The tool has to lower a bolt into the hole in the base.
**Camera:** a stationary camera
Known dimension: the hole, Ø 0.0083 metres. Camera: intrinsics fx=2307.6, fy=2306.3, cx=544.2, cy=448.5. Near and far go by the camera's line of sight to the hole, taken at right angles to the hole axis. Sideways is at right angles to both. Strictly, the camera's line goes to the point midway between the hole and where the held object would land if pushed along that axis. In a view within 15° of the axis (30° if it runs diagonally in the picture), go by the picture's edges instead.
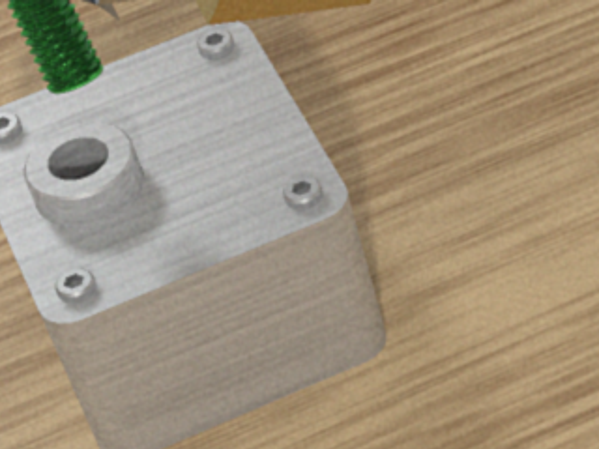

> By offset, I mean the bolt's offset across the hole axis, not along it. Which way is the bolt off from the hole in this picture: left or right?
right

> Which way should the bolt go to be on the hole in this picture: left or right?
left

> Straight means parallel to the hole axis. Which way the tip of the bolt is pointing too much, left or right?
It points too much to the right.

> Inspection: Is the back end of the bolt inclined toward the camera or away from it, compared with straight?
The back end is inclined 22° away from the camera.

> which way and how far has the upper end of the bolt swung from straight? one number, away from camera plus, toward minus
+22°

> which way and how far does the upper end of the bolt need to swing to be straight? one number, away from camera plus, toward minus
-22°
